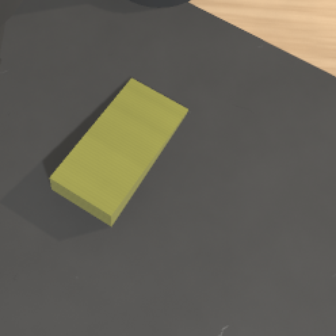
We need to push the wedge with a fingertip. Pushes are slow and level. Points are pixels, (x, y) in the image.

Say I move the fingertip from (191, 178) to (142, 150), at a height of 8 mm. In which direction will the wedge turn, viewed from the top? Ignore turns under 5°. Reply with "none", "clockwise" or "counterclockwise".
counterclockwise
